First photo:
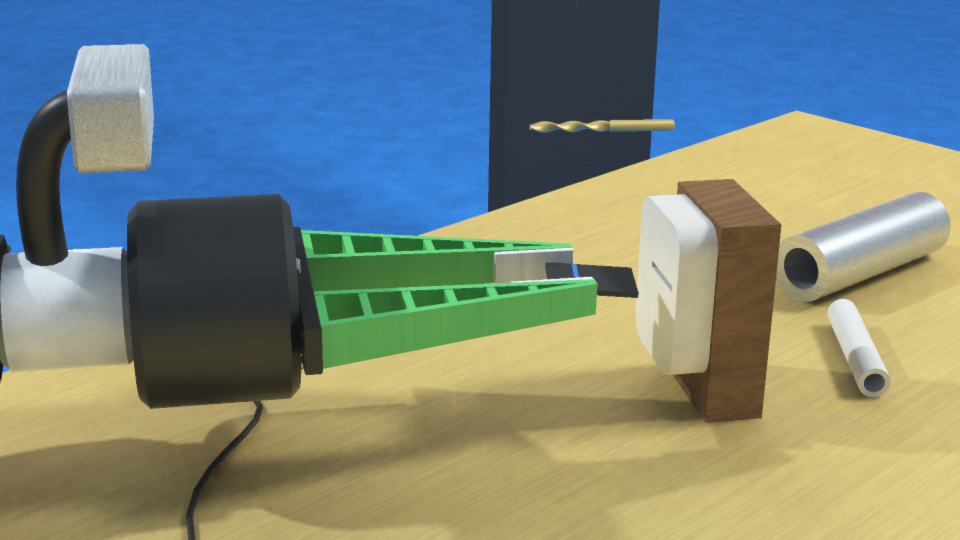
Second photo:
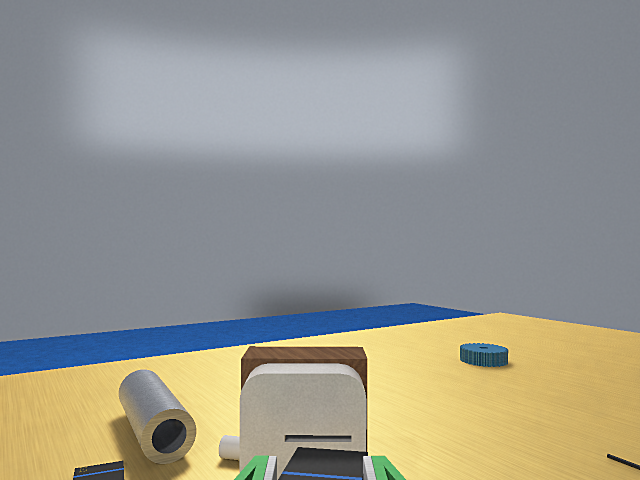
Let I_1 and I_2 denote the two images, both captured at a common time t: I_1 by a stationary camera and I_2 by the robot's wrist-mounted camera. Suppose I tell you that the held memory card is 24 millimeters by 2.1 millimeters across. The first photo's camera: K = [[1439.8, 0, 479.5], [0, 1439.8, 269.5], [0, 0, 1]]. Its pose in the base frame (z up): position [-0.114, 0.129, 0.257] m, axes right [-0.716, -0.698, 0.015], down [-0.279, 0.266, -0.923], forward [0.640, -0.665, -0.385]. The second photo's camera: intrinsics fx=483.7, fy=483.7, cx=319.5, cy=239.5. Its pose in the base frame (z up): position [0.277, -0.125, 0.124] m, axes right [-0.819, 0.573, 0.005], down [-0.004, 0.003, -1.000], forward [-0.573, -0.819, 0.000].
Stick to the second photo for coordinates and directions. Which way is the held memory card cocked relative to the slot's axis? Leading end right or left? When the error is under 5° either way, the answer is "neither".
Right
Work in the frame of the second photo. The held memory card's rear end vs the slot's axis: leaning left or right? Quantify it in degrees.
Left, 10°
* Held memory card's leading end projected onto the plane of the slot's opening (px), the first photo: (665, 280)
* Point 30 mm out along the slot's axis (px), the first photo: (582, 280)
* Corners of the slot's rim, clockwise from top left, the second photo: (284, 435), (351, 435), (351, 442), (284, 441)
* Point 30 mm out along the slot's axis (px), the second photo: (317, 479)
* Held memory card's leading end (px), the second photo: (332, 452)
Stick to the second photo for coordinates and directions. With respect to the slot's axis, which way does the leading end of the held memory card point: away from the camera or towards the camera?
Away
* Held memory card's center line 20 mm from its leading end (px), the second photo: (322, 477)
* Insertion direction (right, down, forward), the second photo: [0.00, 0.00, 1.00]
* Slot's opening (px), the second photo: (318, 438)
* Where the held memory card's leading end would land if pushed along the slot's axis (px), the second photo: (331, 438)
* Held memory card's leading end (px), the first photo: (634, 282)
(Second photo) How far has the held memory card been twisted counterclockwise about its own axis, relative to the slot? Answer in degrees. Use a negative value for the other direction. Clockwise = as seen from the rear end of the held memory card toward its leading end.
0
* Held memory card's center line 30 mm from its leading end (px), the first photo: (552, 277)
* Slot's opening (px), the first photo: (661, 275)
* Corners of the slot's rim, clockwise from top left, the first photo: (652, 260), (672, 285), (671, 292), (651, 266)
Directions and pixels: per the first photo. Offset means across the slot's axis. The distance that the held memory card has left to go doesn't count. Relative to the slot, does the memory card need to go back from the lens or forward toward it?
Back from the lens, 4.5 mm.
